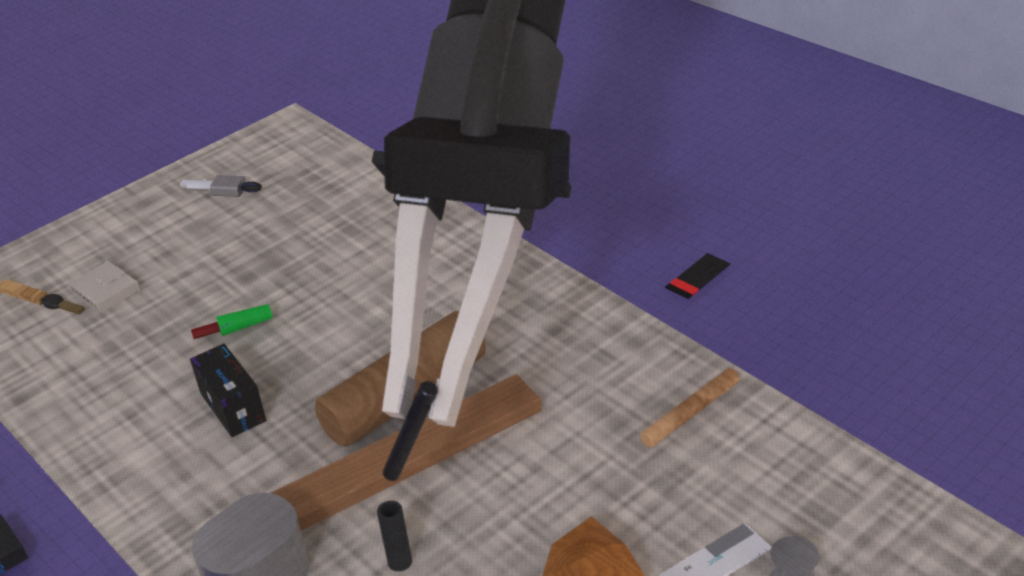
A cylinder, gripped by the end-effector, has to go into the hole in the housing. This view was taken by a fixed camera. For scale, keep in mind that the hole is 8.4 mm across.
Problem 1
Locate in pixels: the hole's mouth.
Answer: [389, 510]
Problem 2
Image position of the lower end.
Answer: [390, 474]
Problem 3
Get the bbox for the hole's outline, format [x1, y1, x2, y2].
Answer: [380, 503, 398, 517]
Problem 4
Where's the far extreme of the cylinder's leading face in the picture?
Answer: [390, 467]
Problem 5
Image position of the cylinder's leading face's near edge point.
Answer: [391, 480]
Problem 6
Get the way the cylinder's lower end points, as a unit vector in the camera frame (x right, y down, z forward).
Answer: [-0.31, 0.66, 0.68]
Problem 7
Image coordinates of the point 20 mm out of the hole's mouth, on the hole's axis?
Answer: [383, 479]
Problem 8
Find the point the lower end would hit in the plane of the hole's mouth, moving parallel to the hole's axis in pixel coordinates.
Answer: [395, 499]
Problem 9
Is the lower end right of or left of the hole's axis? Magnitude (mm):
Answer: Right, 3.7 mm
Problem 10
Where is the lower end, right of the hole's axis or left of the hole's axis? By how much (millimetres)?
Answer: Right, 3.7 mm
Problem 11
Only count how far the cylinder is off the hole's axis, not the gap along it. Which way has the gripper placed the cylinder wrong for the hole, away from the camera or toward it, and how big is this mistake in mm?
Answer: Away from the camera, 5.2 mm.
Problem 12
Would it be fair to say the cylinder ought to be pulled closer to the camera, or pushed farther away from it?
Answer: pulled
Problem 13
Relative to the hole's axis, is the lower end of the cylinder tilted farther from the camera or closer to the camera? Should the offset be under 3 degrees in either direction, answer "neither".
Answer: Farther
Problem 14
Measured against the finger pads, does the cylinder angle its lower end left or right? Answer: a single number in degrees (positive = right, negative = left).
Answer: -24
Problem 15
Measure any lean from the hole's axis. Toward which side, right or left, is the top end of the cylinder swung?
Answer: right
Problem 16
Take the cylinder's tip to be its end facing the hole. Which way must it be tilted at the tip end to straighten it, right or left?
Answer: right
